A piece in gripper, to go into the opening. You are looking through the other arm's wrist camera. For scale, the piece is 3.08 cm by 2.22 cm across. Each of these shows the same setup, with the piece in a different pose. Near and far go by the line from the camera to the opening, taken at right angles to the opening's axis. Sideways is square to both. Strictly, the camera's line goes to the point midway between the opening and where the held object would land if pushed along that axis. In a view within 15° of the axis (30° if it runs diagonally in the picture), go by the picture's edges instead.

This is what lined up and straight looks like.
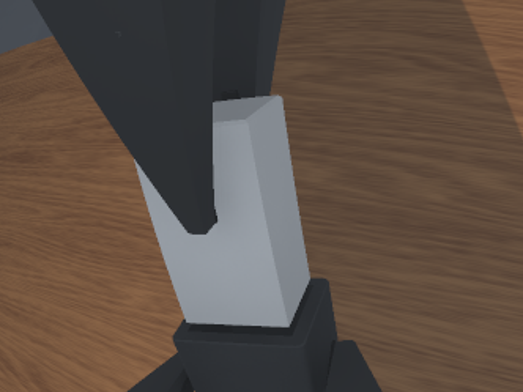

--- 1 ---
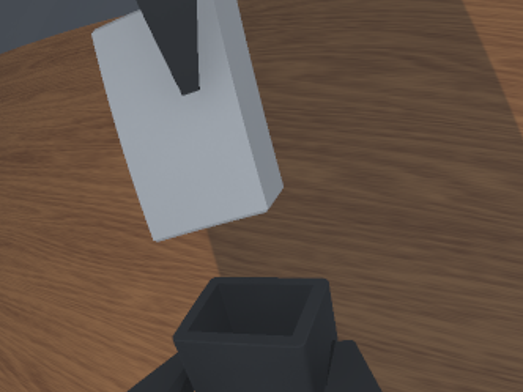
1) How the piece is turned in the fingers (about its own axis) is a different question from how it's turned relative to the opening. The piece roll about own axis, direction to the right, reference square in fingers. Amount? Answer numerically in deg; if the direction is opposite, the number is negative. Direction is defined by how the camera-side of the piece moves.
-20
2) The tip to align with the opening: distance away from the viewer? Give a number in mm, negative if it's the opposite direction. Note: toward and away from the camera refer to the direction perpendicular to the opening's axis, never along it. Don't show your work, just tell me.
-2

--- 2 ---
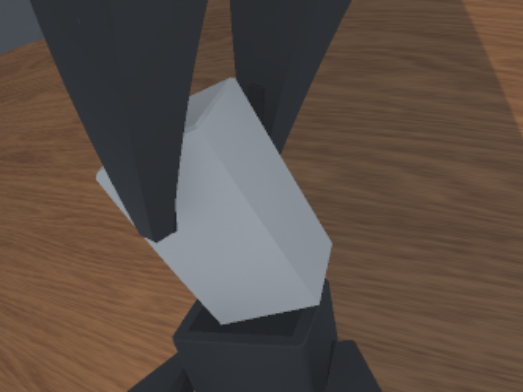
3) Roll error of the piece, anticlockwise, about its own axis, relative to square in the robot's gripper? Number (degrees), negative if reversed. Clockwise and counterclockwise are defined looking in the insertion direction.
15

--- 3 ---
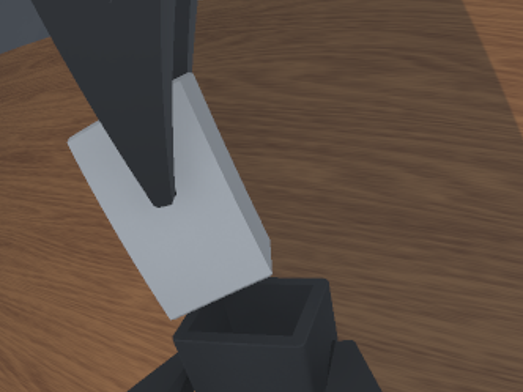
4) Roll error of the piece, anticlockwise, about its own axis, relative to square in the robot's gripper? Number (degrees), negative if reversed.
1
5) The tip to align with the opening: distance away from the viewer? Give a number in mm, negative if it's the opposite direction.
-3

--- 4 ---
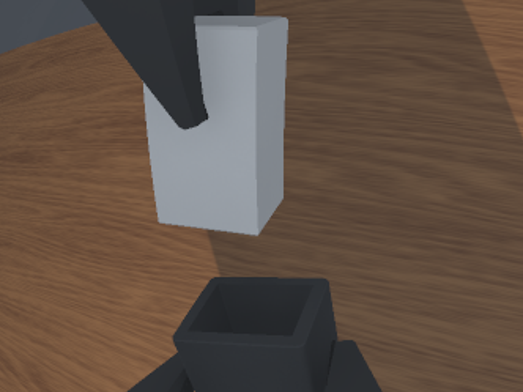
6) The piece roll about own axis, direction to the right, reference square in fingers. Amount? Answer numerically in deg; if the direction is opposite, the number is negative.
0
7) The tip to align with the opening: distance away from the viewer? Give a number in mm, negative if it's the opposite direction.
-18

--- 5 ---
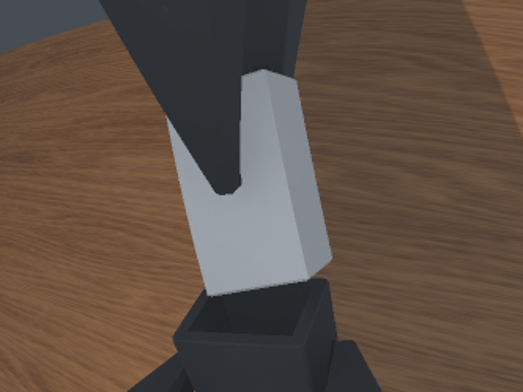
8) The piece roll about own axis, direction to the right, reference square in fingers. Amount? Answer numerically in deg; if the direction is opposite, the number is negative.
2
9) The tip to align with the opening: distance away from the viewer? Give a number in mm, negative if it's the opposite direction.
-2

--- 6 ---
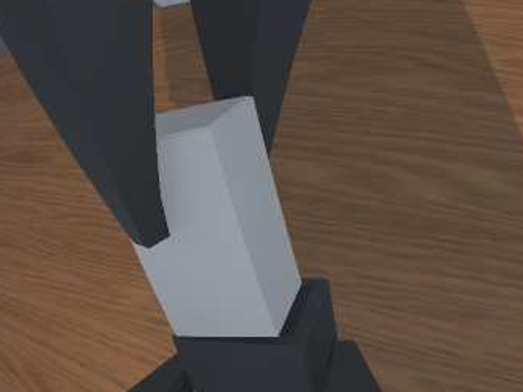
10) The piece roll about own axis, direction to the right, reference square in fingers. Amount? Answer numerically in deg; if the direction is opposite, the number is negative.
20
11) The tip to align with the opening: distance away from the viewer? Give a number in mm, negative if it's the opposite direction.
5

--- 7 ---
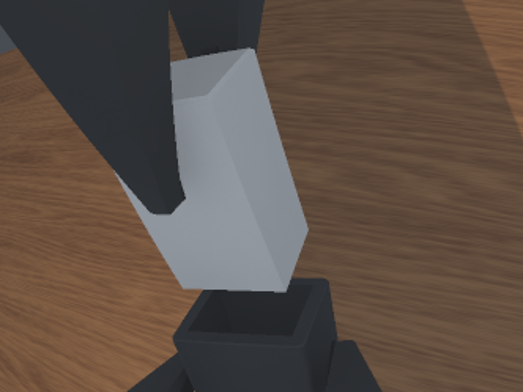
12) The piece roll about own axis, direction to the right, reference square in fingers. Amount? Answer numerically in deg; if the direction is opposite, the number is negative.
0
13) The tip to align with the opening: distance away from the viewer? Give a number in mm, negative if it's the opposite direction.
-1
